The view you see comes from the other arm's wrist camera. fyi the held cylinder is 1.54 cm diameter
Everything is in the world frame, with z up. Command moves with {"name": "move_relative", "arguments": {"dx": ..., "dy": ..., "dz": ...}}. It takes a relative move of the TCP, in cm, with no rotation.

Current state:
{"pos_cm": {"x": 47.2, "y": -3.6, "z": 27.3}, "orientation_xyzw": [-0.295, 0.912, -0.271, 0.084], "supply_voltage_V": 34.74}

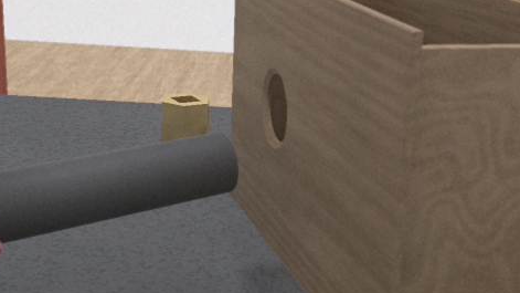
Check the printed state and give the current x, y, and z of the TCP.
{"x": 47.2, "y": -3.6, "z": 27.3}
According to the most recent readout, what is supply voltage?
34.74 V
